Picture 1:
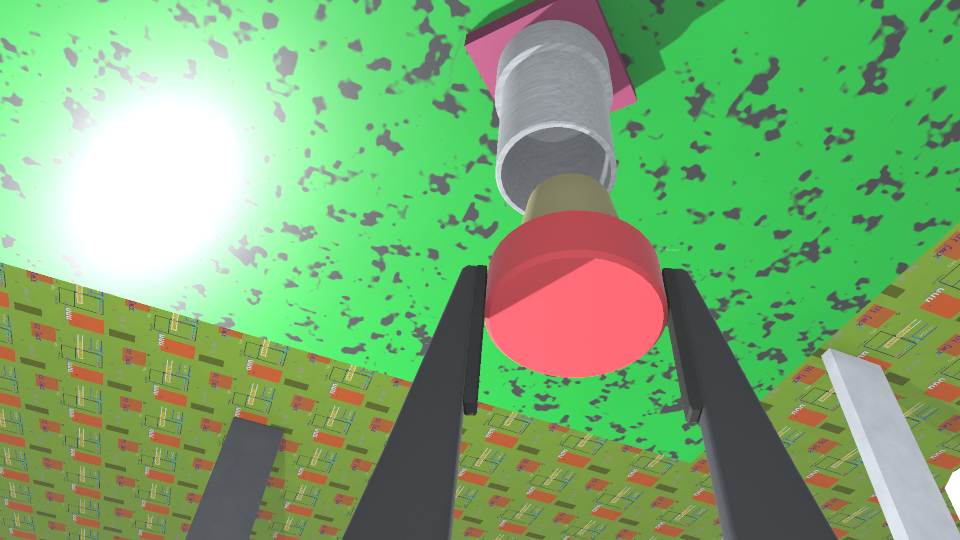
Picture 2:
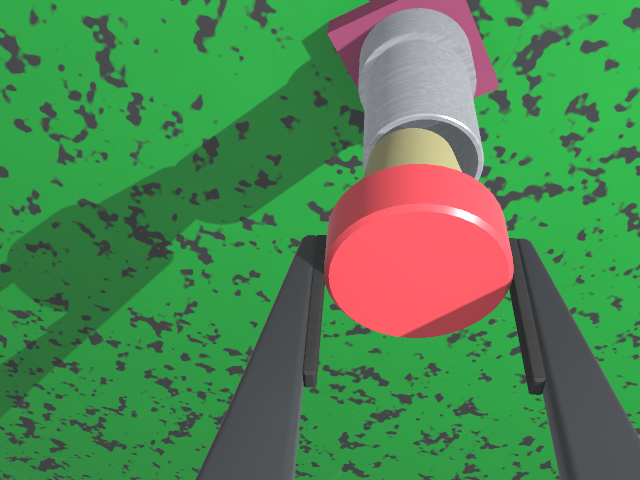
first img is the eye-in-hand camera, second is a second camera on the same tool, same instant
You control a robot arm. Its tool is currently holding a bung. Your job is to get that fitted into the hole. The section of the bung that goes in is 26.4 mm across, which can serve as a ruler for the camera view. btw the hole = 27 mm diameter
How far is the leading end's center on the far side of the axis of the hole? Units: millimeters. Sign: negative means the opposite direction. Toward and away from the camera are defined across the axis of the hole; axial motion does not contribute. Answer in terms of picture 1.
5.4
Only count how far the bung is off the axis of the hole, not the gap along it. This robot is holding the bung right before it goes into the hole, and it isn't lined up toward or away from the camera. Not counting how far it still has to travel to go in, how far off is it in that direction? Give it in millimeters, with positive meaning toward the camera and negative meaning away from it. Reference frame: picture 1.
-5.4 mm
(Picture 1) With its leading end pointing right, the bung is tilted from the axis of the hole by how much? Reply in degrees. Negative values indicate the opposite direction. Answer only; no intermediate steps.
0
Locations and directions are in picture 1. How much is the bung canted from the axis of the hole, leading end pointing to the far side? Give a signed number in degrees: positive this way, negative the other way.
0
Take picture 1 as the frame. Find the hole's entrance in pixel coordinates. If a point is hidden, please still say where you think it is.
[555, 175]
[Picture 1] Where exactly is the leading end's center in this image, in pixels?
[569, 208]
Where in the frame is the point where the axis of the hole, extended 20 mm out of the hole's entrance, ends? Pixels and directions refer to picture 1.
[557, 225]
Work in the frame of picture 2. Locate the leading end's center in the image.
[411, 164]
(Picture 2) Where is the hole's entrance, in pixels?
[422, 166]
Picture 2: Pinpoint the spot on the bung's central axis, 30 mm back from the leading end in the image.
[415, 250]
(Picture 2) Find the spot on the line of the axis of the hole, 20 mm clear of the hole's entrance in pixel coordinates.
[426, 217]
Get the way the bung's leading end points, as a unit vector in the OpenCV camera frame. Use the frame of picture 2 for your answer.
[0.06, -0.67, 0.74]
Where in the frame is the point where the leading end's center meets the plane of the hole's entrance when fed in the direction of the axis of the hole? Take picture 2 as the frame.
[410, 148]
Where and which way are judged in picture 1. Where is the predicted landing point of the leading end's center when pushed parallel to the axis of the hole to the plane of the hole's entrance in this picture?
[568, 192]
